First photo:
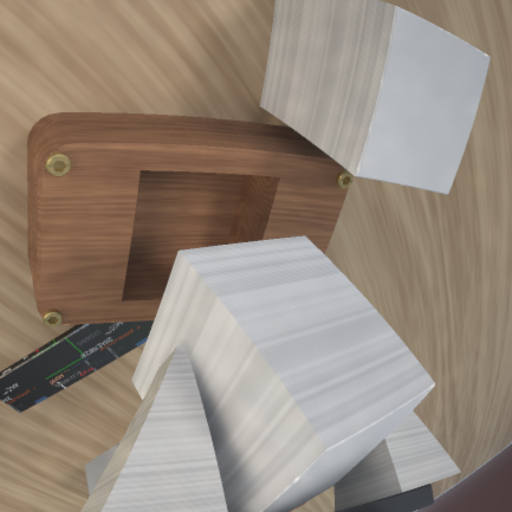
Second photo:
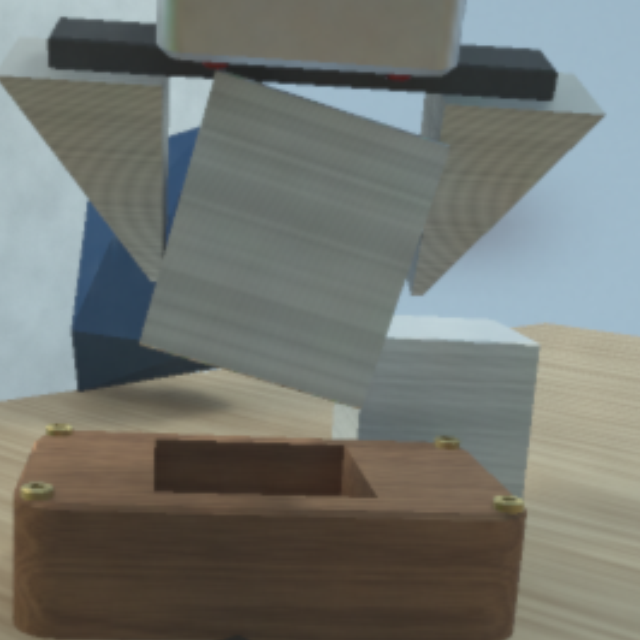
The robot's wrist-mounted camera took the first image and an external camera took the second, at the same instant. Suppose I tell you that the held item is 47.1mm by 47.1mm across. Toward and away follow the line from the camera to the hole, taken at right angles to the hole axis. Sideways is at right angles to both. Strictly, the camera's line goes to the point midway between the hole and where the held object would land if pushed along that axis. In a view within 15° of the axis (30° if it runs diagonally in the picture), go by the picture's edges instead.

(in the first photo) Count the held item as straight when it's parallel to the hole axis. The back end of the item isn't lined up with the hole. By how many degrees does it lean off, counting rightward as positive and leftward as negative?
+8°

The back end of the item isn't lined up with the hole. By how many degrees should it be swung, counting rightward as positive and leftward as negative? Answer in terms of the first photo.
-8°

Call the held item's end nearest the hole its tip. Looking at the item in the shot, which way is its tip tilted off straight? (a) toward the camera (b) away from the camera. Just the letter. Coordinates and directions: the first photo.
a

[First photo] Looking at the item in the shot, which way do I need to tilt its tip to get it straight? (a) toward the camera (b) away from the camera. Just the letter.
b

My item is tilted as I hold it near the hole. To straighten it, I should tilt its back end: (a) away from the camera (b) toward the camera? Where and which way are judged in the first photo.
b

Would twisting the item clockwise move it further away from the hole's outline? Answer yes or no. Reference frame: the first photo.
Yes

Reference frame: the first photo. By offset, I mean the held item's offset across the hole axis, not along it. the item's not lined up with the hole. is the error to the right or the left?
to the left

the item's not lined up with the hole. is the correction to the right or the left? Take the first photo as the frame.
to the right

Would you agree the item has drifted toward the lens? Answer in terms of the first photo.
No

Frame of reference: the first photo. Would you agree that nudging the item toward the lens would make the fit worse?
No

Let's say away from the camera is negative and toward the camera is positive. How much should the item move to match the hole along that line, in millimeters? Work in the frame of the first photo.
+1.5 mm
